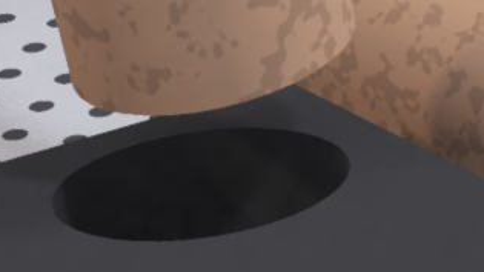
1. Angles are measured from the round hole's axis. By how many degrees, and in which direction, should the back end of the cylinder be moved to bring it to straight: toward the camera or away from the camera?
5.4°, away from the camera
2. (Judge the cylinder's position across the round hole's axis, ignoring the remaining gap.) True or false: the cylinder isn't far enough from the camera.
False
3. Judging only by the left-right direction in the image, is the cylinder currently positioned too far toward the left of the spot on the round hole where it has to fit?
No
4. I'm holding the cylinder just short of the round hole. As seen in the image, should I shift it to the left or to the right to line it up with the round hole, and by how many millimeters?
To the left, 3 mm
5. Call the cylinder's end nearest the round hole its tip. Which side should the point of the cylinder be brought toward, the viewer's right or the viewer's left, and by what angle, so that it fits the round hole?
The viewer's left, 4.7°
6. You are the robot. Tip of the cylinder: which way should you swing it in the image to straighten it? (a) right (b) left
b
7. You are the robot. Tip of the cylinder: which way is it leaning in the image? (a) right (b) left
a
